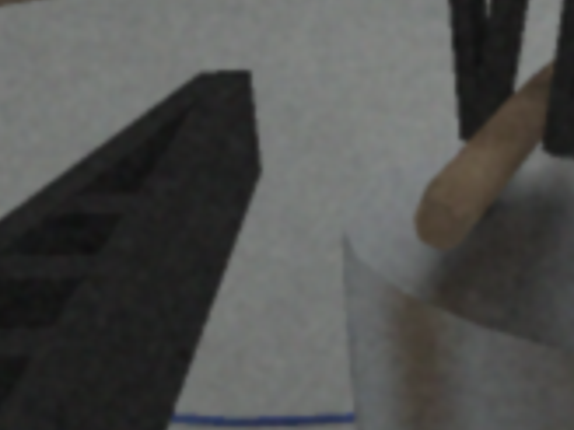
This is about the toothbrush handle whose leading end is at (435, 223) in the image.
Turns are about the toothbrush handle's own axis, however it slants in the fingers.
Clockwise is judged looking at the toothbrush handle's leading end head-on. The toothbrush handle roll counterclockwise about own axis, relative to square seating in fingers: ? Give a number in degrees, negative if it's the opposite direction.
-18
